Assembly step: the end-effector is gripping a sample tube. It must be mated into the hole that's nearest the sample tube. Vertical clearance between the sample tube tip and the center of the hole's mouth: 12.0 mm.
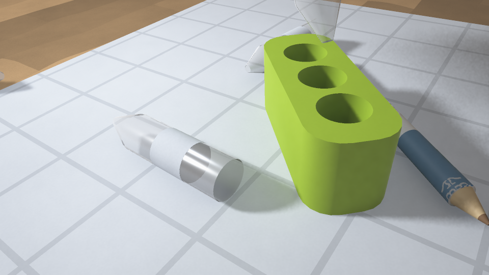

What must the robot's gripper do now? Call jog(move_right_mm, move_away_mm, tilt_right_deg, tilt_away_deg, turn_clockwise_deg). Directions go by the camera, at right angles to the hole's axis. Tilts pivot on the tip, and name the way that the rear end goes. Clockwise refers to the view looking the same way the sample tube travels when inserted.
jog(-0.8, -2.3, 17, -13, 0)
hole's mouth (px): [322, 76]
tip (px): [327, 41]
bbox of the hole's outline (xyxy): [297, 65, 347, 88]
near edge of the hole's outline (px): [321, 88]
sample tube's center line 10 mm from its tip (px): [321, 11]
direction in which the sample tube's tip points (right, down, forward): [0.28, 0.90, 0.33]
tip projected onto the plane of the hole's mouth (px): [324, 73]
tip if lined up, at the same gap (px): [325, 44]
